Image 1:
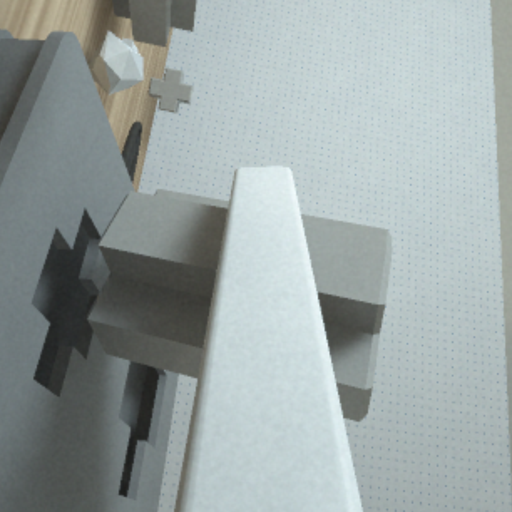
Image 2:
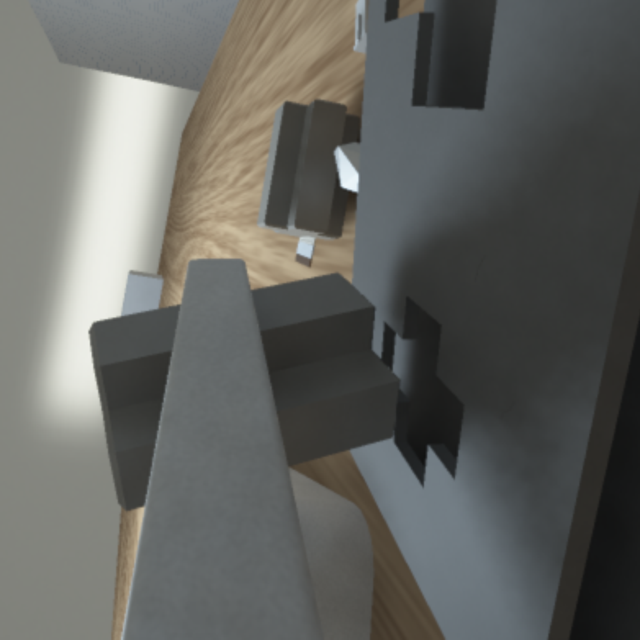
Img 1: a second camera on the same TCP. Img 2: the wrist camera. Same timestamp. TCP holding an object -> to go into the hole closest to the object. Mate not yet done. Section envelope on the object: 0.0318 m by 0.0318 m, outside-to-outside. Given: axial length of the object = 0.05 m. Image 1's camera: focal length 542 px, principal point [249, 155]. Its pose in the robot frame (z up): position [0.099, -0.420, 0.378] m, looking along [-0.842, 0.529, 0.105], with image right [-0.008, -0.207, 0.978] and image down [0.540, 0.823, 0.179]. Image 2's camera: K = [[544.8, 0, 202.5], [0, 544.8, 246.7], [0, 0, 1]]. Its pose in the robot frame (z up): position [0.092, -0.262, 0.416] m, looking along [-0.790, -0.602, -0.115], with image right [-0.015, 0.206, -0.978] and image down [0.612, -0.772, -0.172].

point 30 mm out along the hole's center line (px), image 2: [255, 398]
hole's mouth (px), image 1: [72, 299]
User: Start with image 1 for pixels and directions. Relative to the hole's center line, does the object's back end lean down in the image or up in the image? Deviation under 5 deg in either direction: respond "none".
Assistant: down
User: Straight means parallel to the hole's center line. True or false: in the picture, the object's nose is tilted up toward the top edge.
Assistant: True
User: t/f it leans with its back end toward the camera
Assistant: true
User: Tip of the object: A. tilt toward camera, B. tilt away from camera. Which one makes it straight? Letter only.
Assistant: A
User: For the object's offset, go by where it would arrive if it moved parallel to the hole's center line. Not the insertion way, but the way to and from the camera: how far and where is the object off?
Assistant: 6 mm too far from the camera
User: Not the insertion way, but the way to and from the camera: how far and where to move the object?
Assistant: 6 mm closer to the camera
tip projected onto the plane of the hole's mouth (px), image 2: [396, 353]
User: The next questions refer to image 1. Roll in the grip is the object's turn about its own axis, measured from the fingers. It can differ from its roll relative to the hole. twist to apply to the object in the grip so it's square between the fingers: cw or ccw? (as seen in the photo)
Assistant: cw
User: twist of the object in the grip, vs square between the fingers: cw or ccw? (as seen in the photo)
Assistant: ccw
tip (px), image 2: [355, 355]
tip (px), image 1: [129, 265]
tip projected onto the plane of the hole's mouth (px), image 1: [88, 262]
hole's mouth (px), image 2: [414, 389]
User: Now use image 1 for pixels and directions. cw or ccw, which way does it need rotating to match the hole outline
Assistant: ccw
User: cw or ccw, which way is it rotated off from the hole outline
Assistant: cw
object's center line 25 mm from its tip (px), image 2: [236, 383]
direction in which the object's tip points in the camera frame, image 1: [-0.96, -0.15, 0.25]
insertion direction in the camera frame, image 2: [1.00, -0.04, 0.06]
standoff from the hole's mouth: 8 mm
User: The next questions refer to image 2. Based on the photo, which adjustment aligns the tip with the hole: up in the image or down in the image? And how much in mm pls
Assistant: 7 mm down
